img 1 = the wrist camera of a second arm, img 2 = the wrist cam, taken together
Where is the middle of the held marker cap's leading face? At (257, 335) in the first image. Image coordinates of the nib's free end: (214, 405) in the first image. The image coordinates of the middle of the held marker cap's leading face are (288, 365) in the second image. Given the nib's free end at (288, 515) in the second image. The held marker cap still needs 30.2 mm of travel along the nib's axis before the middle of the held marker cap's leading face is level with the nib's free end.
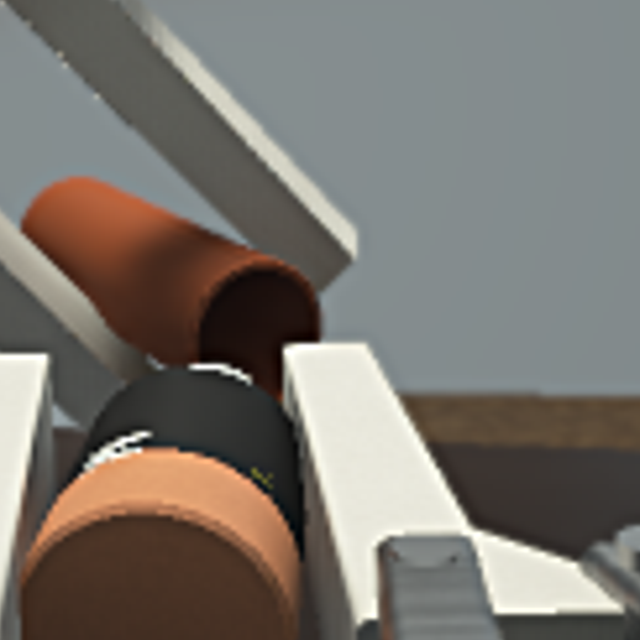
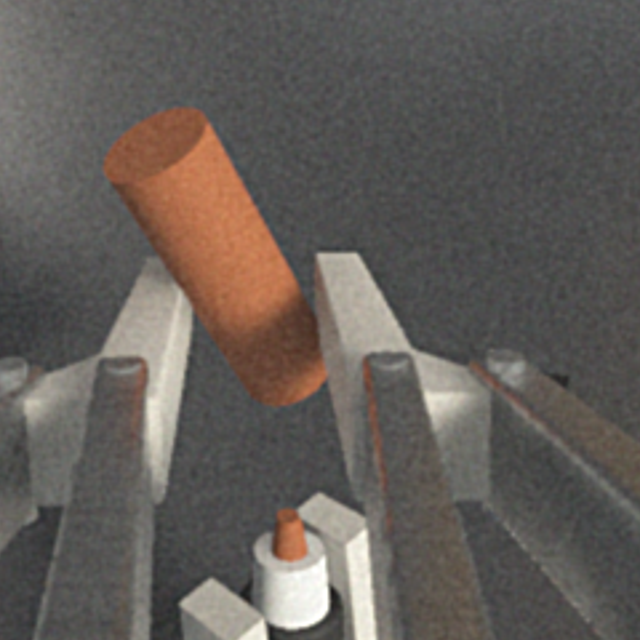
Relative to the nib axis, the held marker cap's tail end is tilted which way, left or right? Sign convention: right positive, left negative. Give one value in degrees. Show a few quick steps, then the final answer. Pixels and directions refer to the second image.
Leading end at (288, 365)
50 mm back along its center line: (175, 178)
If it were straight, that would be at (283, 113)
The difference has a component of 102.9 px left
At about 5.63 px/mm, that's 102.9 / 5.63 = 18.3 mm
Its tail end leans asin(18.3 / 50) = 21° that way, so its leading end points right
So: -21

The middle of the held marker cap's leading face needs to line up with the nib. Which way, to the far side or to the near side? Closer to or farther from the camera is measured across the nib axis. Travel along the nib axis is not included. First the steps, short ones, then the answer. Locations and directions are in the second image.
The second image: leading end at (288, 365), nib at (288, 515)
The first image: leading end at (257, 335), nib at (214, 405)
Let g be the gap along the axis, d the offset away from the second image's camera, and s the offset to the right in the second image
s ≈ 0.5 mm
In the second image it looks 26.8 mm out along the axis: 0.84 g + 0.55 d = 26.8
In the first image it looks 2.7 mm across the axis (right is positive): 0.88 d + 0.47 s = 2.7
Solving: g = 30.1 mm, d = 2.8 mm
So: near side

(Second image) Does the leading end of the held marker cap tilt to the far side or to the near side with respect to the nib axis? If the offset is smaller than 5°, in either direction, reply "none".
far side
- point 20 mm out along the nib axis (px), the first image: (230, 347)
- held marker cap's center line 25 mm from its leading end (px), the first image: (168, 287)
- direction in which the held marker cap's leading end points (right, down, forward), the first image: [0.42, 0.14, -0.90]
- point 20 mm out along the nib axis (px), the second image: (286, 421)
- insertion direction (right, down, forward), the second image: [0.03, 0.99, 0.16]
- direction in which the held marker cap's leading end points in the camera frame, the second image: [0.42, 0.76, 0.49]
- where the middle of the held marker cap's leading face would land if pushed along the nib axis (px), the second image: (290, 507)
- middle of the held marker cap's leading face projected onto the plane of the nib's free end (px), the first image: (237, 420)
